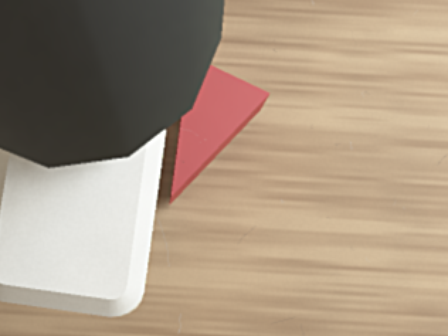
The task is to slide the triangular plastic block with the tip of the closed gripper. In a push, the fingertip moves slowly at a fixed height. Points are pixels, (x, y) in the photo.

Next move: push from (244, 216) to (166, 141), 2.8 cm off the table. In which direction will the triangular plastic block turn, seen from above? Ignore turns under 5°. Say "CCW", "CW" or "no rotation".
CW
